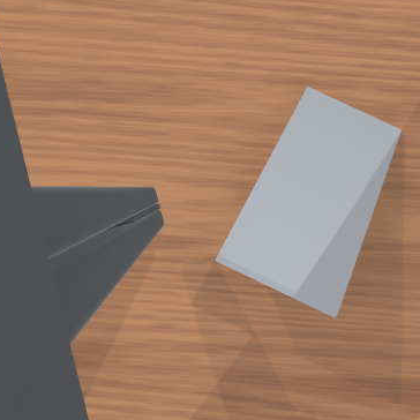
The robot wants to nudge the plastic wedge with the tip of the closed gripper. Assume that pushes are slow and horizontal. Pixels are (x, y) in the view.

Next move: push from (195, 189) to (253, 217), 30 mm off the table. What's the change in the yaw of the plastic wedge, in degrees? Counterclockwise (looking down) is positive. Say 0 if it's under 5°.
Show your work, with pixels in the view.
In the view, it goes mostly right.
The center of mass is at (310, 206). Projected to the push's height, it's at (307, 214).
The push's line passes below the center of mass.
Pushing right, below the center of mass, turns it counterclockwise.
Answer: 12
